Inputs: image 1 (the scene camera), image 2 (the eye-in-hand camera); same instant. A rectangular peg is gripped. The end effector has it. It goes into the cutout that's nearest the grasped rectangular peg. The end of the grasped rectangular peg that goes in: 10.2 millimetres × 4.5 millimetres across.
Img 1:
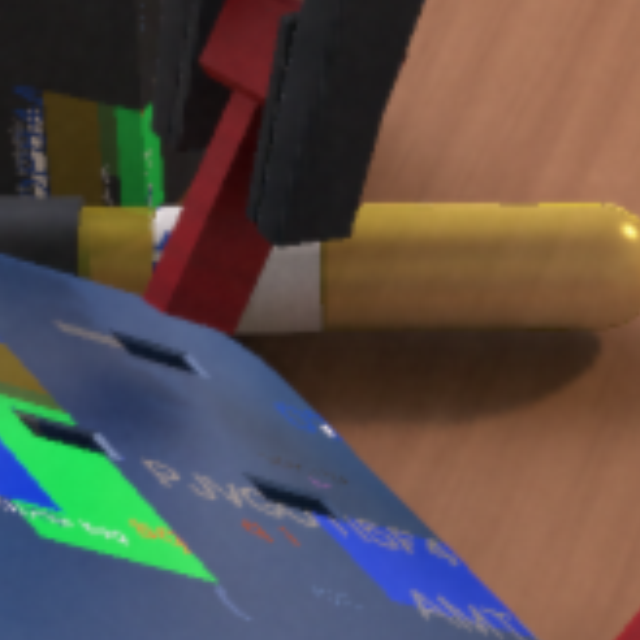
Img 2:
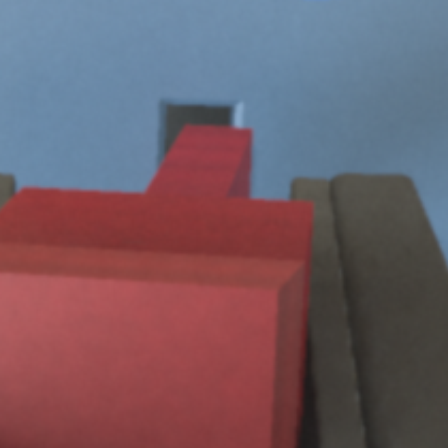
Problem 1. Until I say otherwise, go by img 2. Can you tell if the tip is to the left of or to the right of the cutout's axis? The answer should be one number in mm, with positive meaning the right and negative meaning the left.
1.2
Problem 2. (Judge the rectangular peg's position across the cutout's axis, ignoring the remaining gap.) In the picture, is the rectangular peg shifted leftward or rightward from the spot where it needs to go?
It's shifted rightward.
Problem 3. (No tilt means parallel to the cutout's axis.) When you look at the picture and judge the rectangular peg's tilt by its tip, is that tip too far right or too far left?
The tip is too far right.
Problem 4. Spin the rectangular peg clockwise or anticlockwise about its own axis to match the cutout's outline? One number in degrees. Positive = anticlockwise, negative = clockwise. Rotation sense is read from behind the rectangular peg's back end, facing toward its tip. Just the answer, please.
-1
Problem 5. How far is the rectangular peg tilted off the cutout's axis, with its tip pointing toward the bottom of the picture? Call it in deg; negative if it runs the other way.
1
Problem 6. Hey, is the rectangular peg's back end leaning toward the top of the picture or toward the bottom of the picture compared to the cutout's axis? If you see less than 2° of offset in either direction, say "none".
none
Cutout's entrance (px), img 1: (159, 353)
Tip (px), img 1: (187, 317)
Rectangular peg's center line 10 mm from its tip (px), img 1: (224, 233)
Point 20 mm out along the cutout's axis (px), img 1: (246, 197)
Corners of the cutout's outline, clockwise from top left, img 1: (112, 332), (186, 353), (206, 375), (132, 353)
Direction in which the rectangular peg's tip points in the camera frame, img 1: [-0.38, 0.90, 0.20]
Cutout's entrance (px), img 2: (197, 179)
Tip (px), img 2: (216, 200)
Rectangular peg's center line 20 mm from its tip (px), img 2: (178, 293)
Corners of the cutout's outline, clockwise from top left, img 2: (166, 105), (235, 107), (227, 250), (160, 248)
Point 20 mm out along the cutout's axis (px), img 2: (206, 266)
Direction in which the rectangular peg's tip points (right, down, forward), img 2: [0.19, -0.30, 0.93]
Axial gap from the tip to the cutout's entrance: 5.4 mm
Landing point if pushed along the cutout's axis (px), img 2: (213, 180)
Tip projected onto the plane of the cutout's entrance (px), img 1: (164, 358)
